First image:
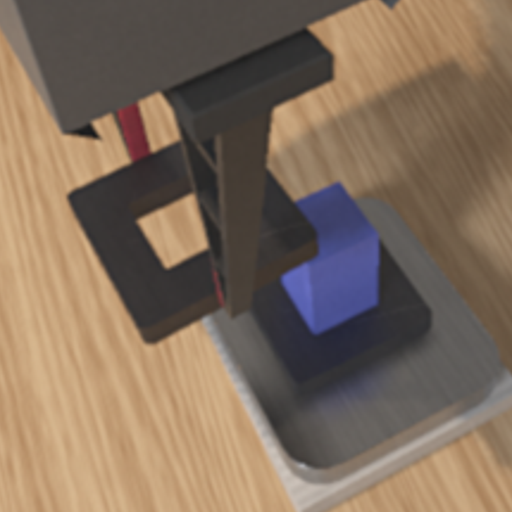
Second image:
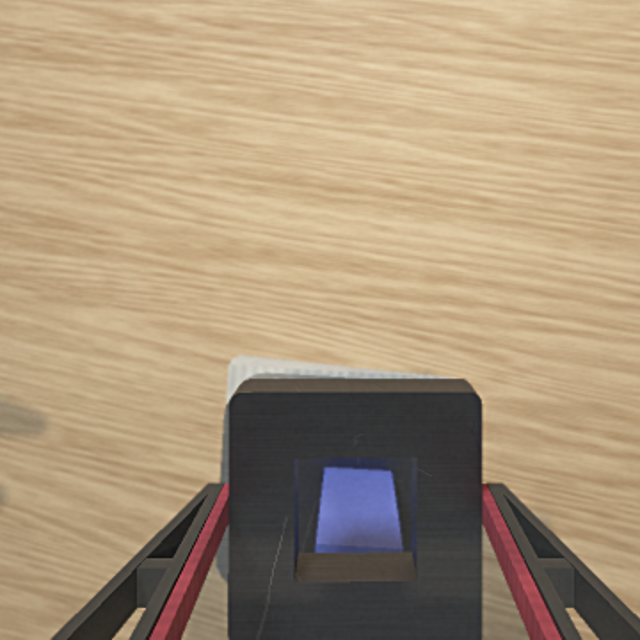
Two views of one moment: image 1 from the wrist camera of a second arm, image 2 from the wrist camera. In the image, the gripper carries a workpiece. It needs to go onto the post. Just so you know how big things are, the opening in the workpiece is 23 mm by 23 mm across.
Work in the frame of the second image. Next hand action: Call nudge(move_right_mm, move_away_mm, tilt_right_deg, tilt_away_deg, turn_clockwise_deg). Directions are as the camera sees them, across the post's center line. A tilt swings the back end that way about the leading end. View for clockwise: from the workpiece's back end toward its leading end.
nudge(0.2, 38.2, 0, 0, 3)
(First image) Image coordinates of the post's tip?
(324, 222)
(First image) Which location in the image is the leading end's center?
(193, 232)
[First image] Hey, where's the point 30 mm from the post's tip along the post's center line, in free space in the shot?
(320, 154)
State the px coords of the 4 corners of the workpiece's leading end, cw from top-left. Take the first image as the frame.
(71, 212), (231, 135), (322, 254), (147, 349)
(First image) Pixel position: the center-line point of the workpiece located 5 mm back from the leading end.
(190, 221)
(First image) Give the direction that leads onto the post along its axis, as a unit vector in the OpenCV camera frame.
[0.07, 0.67, 0.74]
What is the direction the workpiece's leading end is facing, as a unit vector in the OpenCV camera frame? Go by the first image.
[0.07, 0.67, 0.74]
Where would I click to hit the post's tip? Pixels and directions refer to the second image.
(356, 589)
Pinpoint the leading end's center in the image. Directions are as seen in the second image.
(355, 495)
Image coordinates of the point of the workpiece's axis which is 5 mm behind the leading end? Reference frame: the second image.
(355, 510)
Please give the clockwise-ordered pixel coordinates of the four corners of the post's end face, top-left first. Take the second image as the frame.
(316, 543), (402, 548), (397, 635), (310, 630)
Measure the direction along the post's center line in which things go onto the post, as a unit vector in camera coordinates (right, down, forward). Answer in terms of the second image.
[0.00, 0.00, 1.00]
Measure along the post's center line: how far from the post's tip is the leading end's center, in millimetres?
24.6 mm
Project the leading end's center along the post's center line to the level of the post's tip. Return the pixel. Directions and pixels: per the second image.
(355, 439)
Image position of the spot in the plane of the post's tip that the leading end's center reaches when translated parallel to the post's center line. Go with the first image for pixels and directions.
(206, 285)
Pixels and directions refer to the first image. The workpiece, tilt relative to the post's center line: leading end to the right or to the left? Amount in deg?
right, 1 degree
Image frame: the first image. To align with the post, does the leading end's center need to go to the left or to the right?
right
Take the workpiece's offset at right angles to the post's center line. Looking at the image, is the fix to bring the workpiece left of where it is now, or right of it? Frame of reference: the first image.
The fix is to bring it right.
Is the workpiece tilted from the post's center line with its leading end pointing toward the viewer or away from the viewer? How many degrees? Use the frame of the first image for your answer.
0 degrees
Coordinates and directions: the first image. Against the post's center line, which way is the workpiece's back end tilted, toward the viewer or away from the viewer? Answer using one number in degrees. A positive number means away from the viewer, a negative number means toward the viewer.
0
